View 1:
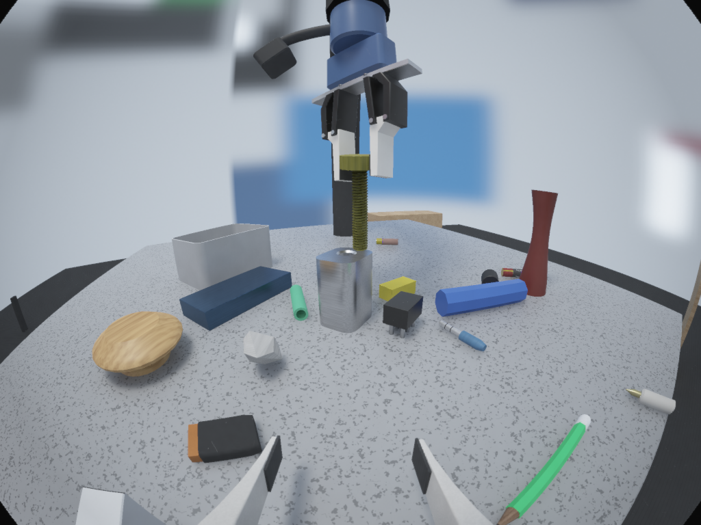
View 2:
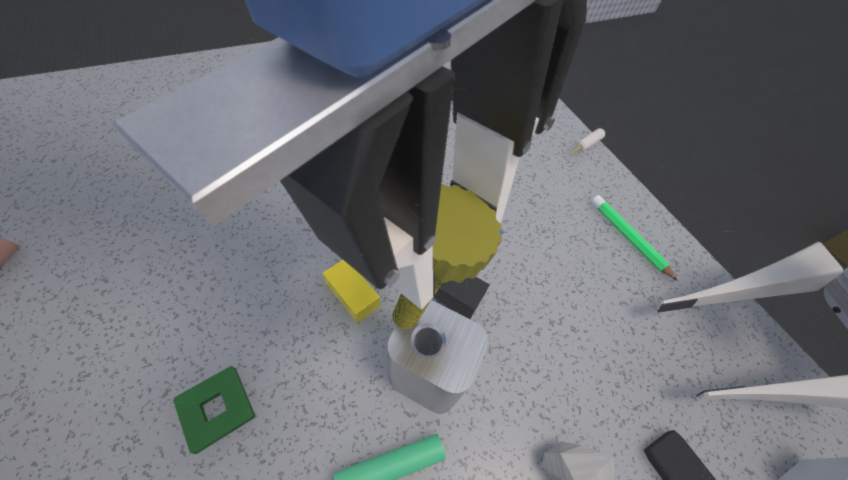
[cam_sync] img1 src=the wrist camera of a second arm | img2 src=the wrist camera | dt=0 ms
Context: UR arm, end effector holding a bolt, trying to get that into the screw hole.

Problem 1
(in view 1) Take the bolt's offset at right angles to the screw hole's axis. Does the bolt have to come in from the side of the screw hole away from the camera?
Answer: Yes
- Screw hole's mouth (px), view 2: [428, 340]
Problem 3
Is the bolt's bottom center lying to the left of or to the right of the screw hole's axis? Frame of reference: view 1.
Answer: Right
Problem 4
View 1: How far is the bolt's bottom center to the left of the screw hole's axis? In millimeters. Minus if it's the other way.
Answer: -14
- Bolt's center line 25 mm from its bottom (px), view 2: [414, 299]
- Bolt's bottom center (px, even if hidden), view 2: [405, 316]
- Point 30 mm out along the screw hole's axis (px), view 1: [345, 223]
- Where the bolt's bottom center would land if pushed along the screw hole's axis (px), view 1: [360, 249]
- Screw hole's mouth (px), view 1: [346, 252]
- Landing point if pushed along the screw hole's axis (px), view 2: [405, 317]
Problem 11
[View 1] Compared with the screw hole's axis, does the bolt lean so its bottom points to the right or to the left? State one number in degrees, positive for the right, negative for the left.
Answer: 0
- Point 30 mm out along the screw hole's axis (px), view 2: [433, 321]
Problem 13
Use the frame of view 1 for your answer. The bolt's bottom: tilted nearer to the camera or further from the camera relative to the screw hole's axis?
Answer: Further
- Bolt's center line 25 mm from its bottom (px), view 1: [360, 225]
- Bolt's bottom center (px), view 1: [360, 248]
